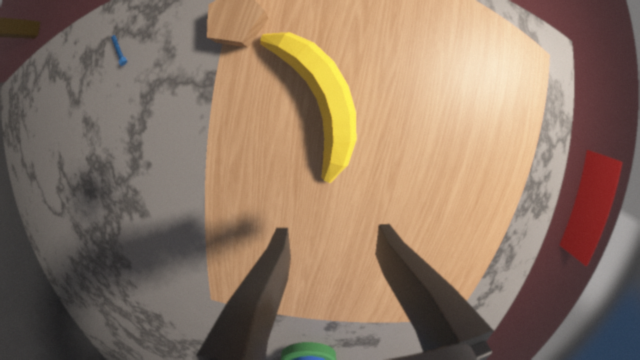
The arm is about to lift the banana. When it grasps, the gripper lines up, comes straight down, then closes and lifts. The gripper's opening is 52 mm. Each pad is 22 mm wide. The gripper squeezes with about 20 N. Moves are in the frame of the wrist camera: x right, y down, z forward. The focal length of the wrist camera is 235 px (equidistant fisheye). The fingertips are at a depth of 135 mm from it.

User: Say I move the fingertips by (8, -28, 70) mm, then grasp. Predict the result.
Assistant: The fingers miss it, and close on air.
